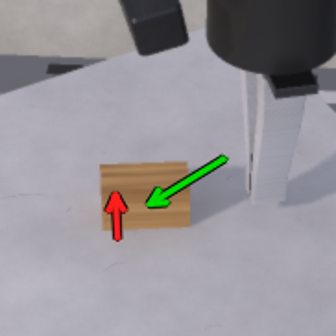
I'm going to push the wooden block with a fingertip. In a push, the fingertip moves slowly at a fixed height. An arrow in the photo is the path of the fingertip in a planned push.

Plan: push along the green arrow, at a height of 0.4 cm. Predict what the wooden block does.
It slides, and turns clockwise by about 35° (seen from above).
